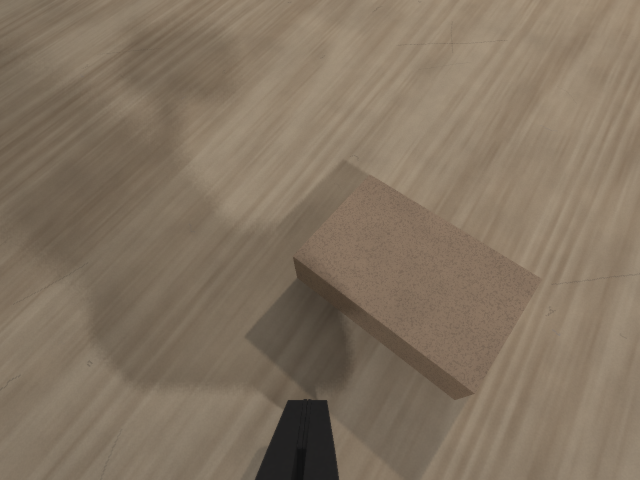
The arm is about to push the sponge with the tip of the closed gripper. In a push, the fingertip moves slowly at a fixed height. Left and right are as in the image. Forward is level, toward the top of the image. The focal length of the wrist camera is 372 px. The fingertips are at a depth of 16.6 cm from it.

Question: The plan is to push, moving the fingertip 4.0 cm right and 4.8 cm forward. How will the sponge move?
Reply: It slides along with almost no turn.

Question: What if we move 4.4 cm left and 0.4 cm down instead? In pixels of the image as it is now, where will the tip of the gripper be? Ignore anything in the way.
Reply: (211, 414)

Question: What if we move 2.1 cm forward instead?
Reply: (308, 364)

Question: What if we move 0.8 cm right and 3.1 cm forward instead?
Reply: (324, 343)
